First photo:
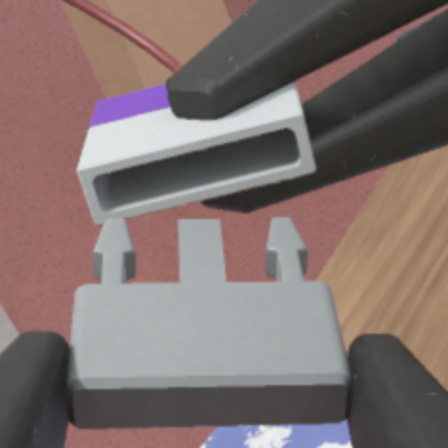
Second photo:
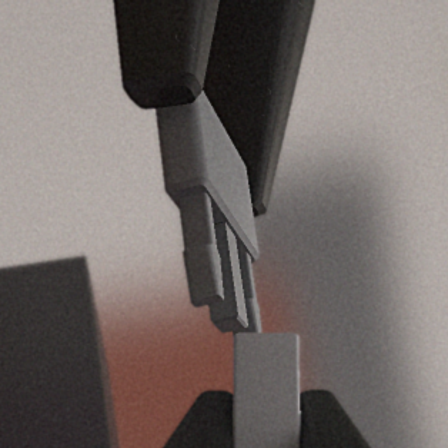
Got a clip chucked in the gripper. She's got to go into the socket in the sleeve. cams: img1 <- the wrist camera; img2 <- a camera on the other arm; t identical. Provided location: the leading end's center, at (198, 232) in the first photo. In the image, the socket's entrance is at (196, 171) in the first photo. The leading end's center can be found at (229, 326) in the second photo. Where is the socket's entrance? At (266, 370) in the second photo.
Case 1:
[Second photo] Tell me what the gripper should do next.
Tilt the clip's back end 8° to the right, pivoting on its leading end. Twist it 15° anticlockwise, as seen from its back end. Move the clip 6.8 mm to the right and 1.5 mm nearer to the camera. Then push it straight in.
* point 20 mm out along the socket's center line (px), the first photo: (195, 217)
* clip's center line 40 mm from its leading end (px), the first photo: (209, 387)
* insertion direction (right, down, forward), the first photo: [-0.03, -0.47, 0.88]
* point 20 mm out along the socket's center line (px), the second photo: (265, 272)
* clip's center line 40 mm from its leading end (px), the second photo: (205, 144)
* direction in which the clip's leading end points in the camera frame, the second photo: [0.14, 0.94, -0.30]
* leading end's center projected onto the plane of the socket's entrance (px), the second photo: (229, 373)
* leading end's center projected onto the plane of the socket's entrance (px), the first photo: (199, 210)

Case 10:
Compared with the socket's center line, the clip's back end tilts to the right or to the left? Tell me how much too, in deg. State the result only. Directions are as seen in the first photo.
right, 3°

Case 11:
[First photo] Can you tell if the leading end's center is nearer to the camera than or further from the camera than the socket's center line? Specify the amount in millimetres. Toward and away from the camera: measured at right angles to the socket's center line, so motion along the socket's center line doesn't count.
further, 6.9 mm
